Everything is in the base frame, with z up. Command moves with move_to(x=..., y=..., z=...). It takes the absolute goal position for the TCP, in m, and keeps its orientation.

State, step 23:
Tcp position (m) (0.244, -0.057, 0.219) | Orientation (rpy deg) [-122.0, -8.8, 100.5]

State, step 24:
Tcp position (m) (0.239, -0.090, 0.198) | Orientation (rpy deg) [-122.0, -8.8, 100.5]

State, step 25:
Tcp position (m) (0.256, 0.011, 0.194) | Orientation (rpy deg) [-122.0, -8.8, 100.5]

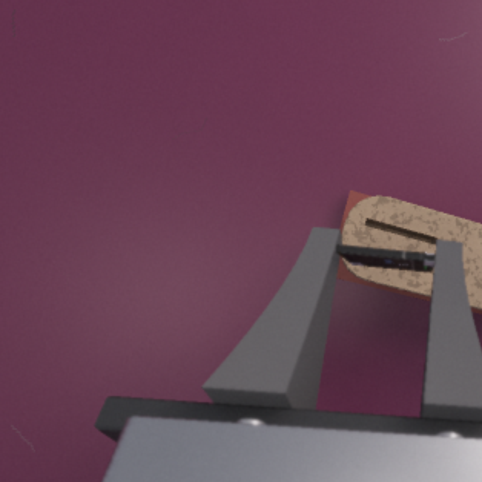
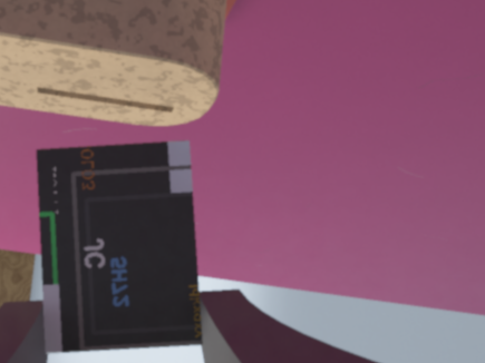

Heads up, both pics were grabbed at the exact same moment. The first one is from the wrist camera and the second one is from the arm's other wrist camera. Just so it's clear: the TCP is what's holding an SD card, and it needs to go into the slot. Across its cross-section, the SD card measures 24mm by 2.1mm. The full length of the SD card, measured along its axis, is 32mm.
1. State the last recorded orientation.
[-122.0, -8.8, 100.5]

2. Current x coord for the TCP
0.256
